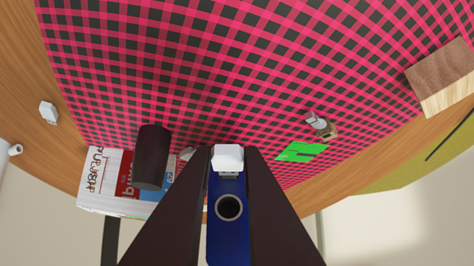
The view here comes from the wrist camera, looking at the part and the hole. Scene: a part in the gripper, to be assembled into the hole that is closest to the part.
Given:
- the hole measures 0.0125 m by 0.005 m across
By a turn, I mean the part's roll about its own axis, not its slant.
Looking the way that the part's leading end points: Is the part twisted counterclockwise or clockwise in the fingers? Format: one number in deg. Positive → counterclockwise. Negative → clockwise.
0
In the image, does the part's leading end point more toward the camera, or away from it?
away
